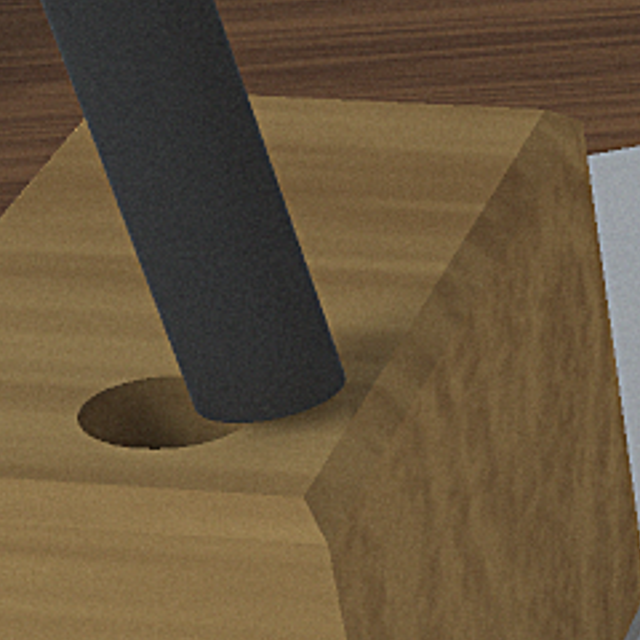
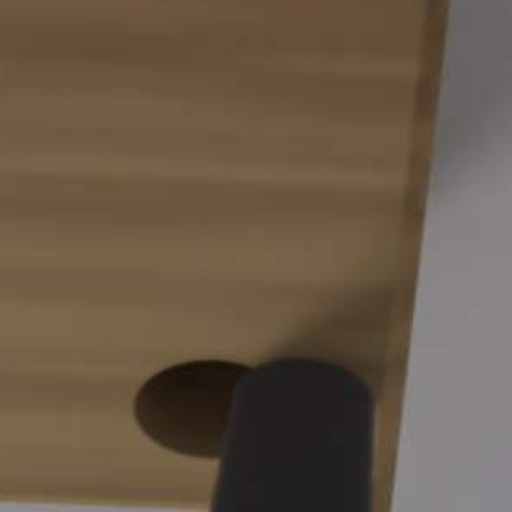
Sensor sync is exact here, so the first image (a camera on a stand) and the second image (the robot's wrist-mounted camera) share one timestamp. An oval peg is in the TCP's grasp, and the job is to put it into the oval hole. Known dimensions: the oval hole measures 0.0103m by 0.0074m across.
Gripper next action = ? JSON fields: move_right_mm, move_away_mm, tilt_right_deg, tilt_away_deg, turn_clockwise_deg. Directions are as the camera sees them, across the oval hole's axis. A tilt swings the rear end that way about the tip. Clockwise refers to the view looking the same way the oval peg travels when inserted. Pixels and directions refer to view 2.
{"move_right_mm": -5.9, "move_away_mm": 0.7, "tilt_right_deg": 8, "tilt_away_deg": 1, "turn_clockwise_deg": 3}
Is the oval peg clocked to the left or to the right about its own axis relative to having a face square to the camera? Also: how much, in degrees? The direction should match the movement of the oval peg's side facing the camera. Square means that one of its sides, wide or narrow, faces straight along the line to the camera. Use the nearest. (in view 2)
Left, 4°
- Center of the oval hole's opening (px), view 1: (166, 411)
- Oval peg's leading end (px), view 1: (270, 391)
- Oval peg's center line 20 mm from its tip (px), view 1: (158, 84)
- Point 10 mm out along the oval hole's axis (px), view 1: (133, 261)
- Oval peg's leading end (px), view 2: (304, 400)
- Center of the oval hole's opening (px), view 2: (212, 409)
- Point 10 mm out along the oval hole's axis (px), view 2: (215, 503)
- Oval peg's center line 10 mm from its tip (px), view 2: (292, 493)
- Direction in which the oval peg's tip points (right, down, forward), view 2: [0.14, -0.33, 0.93]
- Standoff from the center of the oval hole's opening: 0.8 mm
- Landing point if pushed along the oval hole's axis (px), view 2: (303, 393)
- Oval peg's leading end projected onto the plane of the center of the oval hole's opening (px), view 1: (272, 403)
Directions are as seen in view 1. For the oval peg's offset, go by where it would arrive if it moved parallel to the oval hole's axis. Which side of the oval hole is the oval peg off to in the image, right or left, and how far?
Right, 5.8 mm
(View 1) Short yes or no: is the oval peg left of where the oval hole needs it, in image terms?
No
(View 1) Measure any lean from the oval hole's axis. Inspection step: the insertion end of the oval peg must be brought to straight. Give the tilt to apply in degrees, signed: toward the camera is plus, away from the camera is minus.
-3°
